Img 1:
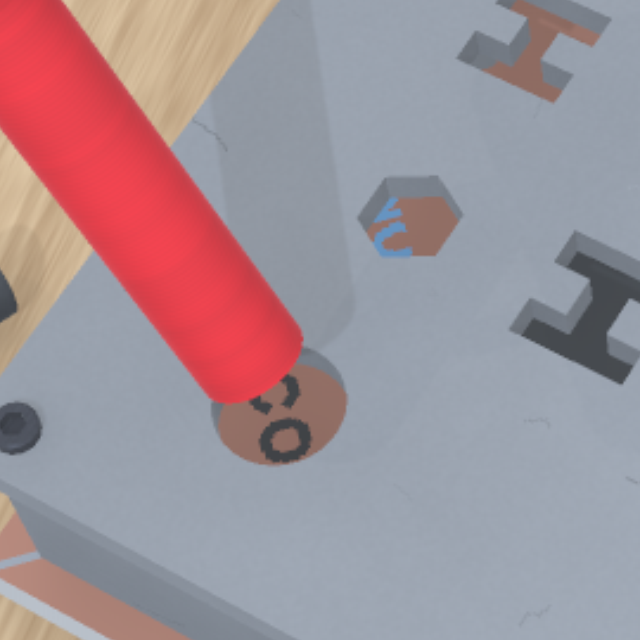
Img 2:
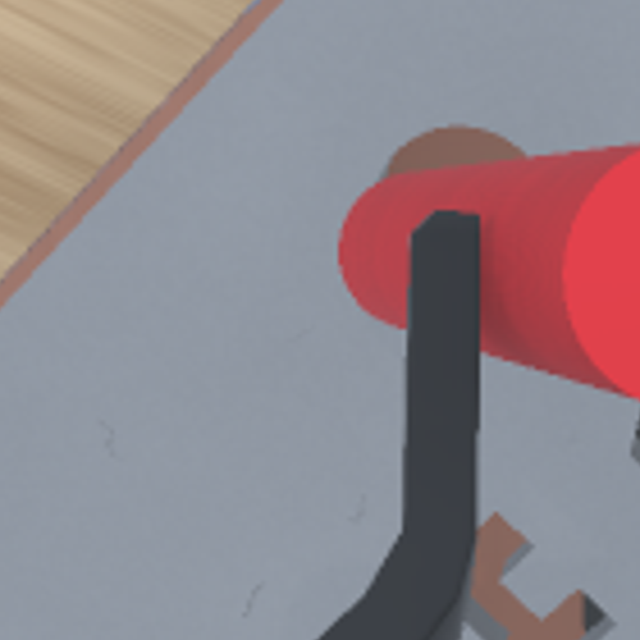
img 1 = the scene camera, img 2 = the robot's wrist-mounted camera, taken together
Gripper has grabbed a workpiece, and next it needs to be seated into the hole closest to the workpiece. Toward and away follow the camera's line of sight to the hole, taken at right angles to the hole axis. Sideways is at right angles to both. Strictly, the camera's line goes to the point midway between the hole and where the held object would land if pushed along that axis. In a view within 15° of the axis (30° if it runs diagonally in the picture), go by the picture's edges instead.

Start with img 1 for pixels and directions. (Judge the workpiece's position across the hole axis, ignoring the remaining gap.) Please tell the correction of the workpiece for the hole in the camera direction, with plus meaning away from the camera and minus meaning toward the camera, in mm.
+1 mm

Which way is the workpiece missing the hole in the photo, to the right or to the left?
It's missing it to the left.

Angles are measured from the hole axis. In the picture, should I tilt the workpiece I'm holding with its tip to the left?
Yes

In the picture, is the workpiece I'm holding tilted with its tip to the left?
No

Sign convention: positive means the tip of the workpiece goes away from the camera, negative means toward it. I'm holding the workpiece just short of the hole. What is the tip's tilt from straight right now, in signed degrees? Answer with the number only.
-22

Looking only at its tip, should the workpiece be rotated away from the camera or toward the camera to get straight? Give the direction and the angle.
Away from the camera, 22°

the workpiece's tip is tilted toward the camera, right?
yes
